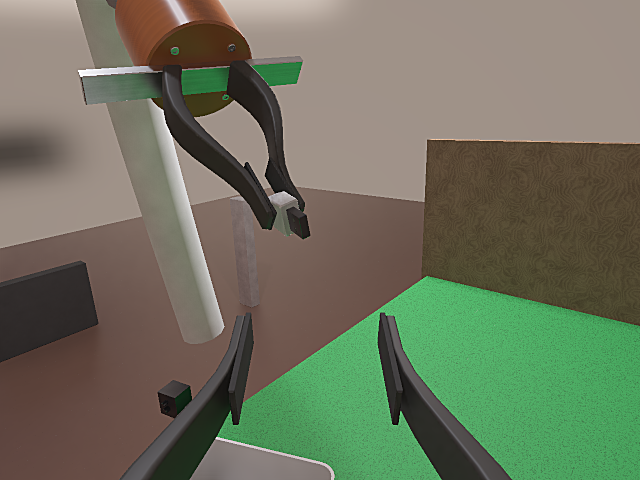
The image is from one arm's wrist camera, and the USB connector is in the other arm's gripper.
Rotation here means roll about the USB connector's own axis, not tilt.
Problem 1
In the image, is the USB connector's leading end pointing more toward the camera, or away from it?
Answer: toward

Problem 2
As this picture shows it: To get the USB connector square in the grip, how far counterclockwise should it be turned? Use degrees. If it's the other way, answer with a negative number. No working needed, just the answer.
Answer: -10
